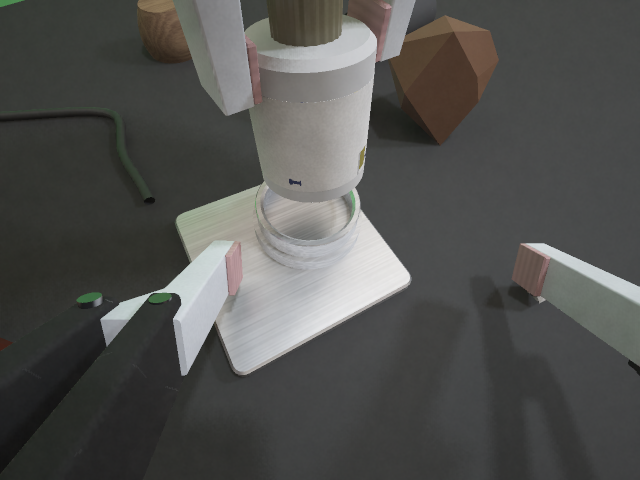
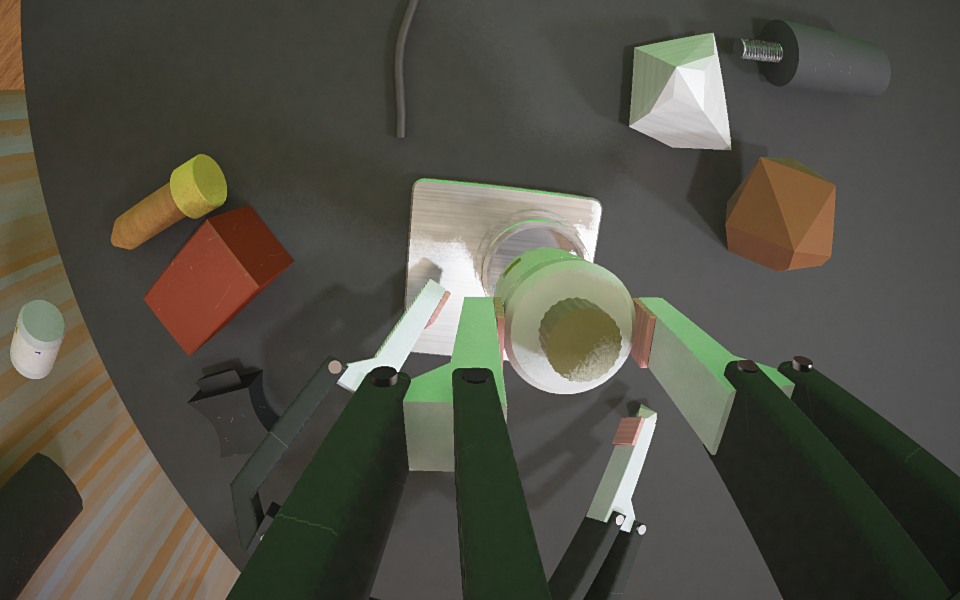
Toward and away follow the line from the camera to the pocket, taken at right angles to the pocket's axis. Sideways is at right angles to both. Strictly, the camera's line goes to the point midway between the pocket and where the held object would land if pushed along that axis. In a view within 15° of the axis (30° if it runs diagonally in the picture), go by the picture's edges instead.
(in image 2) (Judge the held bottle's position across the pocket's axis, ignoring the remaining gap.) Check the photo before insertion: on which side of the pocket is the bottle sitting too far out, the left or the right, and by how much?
The left, 1.3 mm

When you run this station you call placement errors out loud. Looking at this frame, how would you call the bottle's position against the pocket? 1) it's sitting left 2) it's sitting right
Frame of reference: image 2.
1

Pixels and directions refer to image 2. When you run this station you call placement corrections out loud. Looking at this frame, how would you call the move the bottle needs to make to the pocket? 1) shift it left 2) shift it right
2

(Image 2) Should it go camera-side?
Yes.

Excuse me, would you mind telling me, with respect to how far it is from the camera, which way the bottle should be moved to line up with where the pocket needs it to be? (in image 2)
Nearer the camera

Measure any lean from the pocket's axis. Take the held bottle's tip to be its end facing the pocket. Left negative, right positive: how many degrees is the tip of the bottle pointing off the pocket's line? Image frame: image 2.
-4°

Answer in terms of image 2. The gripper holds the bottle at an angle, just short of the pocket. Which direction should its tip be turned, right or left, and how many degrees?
Right, 4 degrees

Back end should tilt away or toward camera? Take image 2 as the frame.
away
